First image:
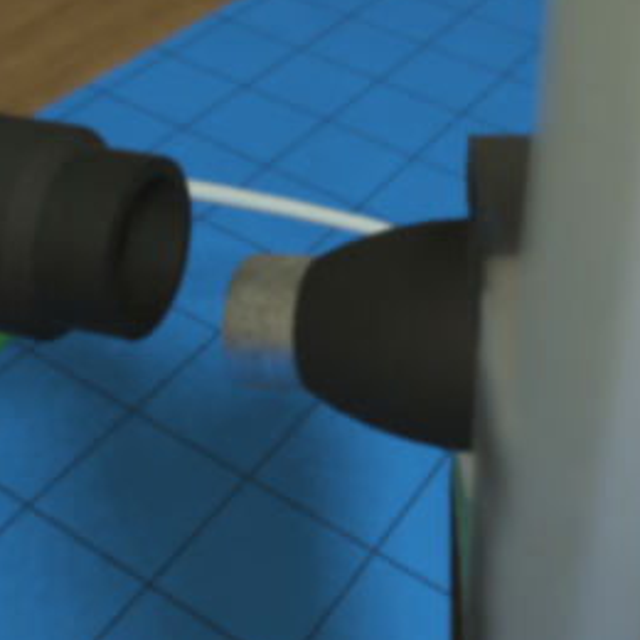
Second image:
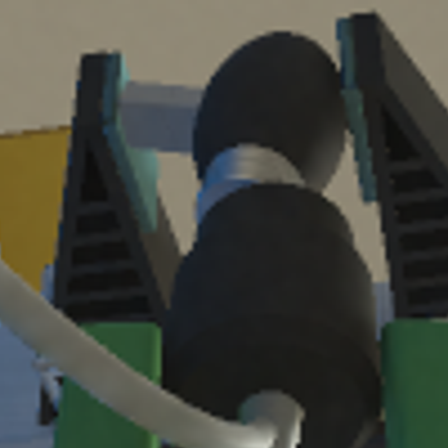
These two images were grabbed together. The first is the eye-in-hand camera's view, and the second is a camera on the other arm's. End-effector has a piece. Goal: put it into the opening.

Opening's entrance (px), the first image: (151,248)

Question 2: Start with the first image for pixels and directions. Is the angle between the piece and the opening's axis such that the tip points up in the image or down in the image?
Down

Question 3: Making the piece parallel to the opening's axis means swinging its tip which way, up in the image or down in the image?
Up
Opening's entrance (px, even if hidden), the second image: (274,250)
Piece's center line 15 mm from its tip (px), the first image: (425,330)

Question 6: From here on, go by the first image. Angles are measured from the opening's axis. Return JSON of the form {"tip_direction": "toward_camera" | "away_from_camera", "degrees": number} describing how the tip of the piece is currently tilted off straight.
{"tip_direction": "away_from_camera", "degrees": 5}
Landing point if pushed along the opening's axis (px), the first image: (143,299)
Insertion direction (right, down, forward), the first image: [-0.96, -0.15, 0.25]
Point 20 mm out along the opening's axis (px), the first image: (378,288)
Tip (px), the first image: (249,319)
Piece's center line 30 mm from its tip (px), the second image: (284,83)
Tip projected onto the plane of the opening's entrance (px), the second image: (241,273)
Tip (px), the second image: (244,219)

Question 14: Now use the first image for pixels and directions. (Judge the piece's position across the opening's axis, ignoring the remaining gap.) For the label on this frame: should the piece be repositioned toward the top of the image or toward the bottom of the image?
Top
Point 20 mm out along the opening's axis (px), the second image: (276,147)
